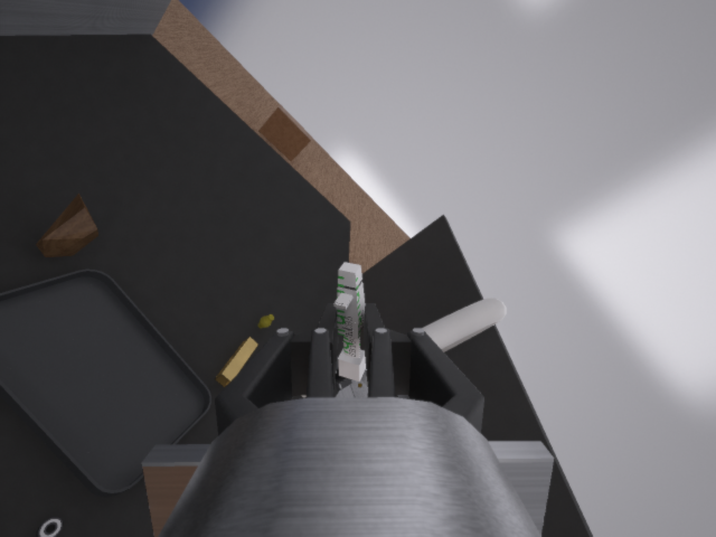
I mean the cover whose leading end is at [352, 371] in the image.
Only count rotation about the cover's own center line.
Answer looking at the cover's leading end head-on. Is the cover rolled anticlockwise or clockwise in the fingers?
anticlockwise
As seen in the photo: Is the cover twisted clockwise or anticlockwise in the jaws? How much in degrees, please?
22° clockwise
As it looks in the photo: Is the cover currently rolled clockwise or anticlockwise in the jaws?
clockwise
